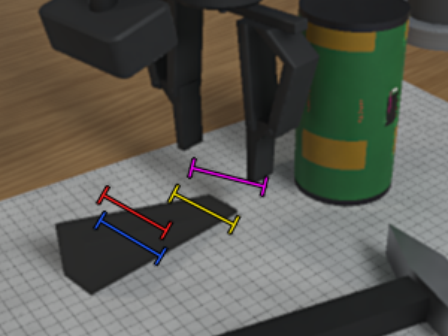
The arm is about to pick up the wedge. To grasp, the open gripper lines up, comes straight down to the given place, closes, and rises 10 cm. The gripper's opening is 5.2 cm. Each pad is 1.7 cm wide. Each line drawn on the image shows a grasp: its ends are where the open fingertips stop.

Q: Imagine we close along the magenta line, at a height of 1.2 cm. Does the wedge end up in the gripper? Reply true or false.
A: false
